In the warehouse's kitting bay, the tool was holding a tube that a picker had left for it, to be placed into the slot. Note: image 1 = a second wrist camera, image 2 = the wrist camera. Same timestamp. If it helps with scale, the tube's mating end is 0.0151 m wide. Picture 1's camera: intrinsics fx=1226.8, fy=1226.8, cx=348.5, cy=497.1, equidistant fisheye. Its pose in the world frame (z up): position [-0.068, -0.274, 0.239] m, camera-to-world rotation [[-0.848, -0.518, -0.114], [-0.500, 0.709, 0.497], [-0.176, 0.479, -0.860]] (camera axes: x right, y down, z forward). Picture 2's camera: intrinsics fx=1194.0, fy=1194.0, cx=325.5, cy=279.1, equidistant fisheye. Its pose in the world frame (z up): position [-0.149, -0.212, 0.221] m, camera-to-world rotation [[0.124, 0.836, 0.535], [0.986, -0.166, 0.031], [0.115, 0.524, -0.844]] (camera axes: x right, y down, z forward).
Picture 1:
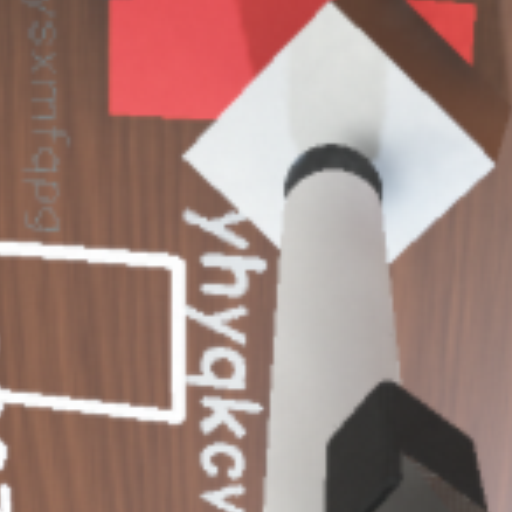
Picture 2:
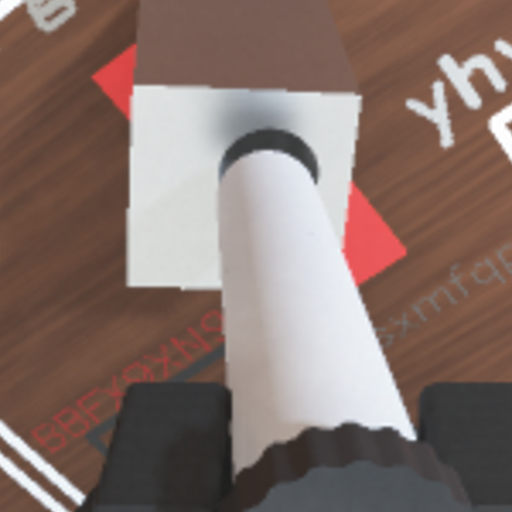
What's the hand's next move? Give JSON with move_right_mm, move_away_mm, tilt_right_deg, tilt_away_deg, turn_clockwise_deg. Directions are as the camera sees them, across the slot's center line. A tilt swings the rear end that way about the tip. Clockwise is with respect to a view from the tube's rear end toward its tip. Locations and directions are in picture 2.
{"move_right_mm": 0.9, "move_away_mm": 1.9, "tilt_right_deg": -1, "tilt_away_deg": 14, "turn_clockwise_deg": 0}

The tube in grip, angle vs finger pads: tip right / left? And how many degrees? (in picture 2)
left, 6°
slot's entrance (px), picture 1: (333, 192)
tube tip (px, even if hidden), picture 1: (332, 213)
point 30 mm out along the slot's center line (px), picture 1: (292, 247)
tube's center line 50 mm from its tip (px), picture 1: (336, 386)
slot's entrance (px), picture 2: (268, 174)
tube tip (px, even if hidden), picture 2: (266, 198)
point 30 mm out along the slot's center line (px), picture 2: (284, 271)
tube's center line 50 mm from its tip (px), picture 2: (290, 308)
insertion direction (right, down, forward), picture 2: [-0.11, -0.52, 0.84]
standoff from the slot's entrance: 11.4 mm
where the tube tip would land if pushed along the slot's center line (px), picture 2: (261, 164)
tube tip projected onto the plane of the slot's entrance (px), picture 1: (346, 194)

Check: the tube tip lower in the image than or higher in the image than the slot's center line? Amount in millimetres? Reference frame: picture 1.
lower, 0.2 mm

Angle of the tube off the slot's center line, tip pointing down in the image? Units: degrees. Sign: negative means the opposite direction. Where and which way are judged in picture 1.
-8
